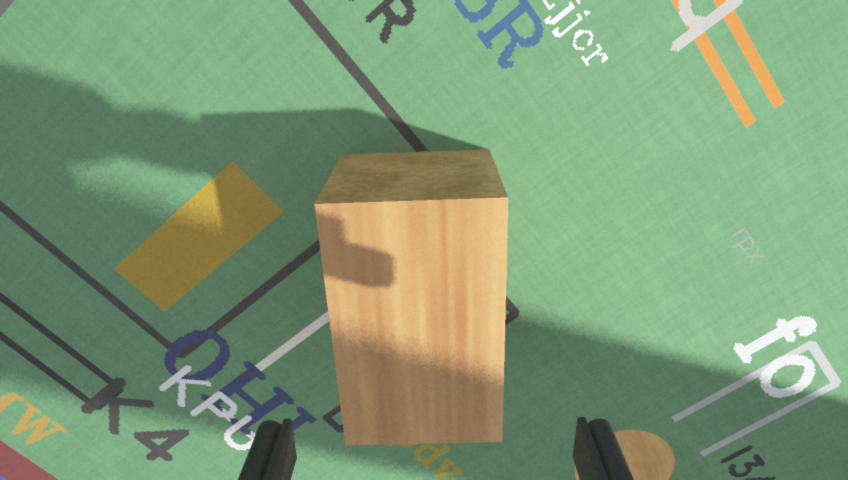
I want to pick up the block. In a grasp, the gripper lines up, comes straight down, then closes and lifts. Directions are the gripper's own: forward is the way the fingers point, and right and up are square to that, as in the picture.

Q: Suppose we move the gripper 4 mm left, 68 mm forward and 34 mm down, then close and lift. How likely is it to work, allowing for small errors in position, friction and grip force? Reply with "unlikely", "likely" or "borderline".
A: likely

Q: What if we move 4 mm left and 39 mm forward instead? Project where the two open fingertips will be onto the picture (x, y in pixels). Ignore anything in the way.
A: (310, 334) and (525, 333)

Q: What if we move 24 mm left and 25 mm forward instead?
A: (223, 365) and (455, 363)
